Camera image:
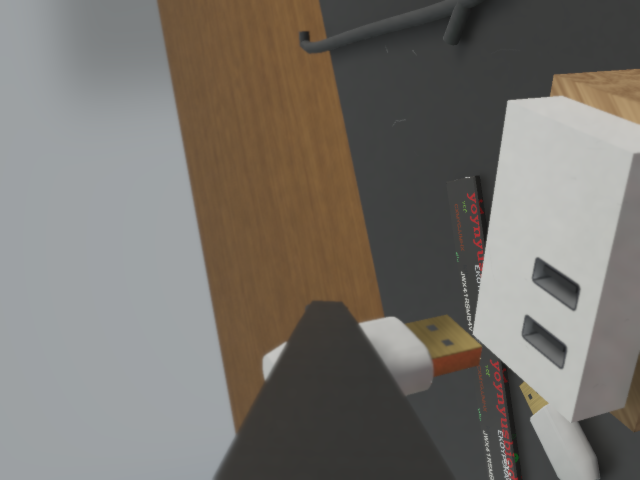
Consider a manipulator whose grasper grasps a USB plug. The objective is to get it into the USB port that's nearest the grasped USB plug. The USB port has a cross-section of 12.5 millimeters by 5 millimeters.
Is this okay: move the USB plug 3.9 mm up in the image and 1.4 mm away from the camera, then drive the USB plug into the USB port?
Not yet. That move goes the wrong way. Shift the USB plug 3.9 mm down in the image and 1.4 mm away from the camera. Then guide it straight in.

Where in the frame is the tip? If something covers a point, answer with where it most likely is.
(463, 339)

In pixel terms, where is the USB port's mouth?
(543, 341)

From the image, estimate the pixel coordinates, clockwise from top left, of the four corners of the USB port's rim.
(526, 315), (566, 347), (561, 368), (522, 335)

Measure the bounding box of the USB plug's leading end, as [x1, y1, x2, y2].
[444, 313, 483, 366]

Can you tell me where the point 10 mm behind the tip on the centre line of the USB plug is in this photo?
(419, 349)

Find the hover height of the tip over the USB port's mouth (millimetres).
19.0

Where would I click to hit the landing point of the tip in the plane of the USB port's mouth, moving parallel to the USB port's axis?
(542, 321)
